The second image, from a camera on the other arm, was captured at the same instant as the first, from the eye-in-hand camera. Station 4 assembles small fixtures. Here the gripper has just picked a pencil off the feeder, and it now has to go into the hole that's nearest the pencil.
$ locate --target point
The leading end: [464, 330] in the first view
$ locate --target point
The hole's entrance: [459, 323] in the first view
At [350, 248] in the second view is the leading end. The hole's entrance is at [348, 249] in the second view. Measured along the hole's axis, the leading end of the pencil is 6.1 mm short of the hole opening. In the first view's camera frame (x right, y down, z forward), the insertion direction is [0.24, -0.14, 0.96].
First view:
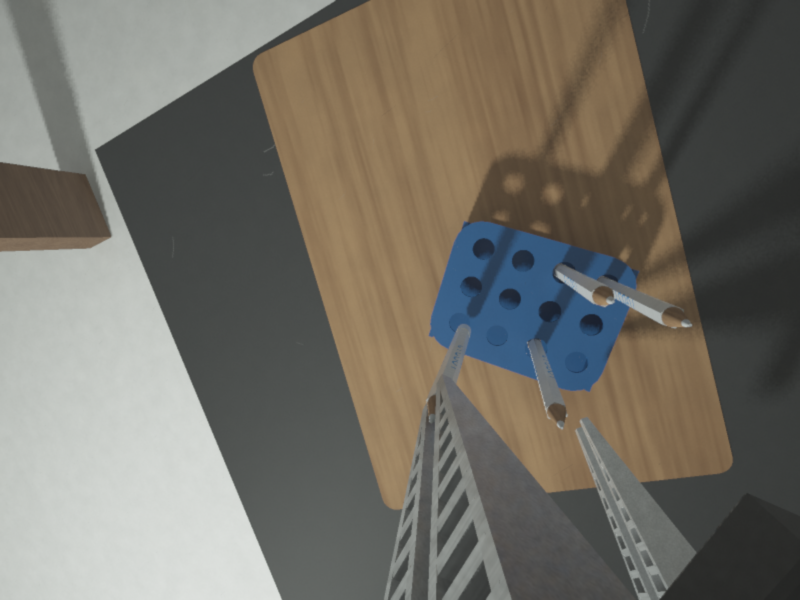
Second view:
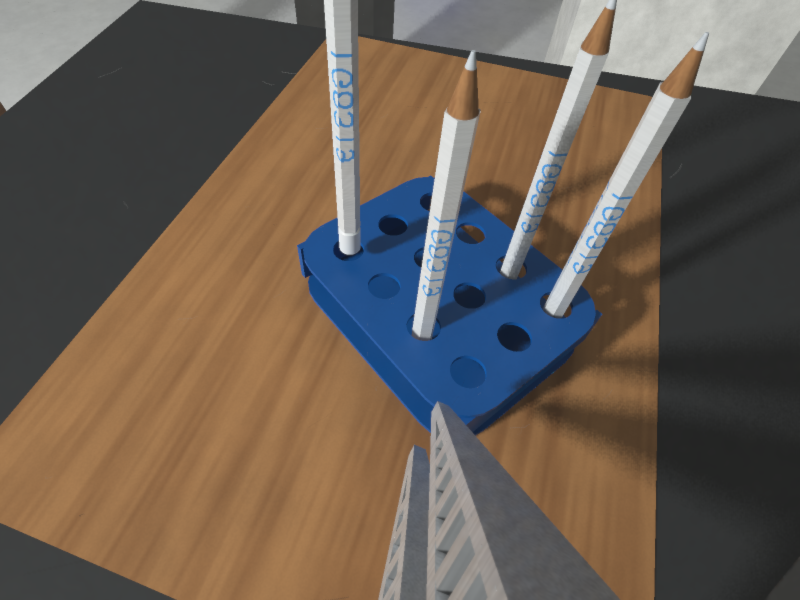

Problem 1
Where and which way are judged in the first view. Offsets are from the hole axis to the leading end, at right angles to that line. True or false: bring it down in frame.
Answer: False
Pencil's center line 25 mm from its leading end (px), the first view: [460, 340]
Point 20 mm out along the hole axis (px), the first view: [456, 330]
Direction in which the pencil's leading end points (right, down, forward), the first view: [0.24, -0.14, 0.96]
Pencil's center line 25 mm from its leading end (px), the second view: [348, 204]
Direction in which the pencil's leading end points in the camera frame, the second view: [-0.03, 0.58, 0.82]
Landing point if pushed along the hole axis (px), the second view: [350, 257]
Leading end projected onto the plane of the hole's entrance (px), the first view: [464, 328]
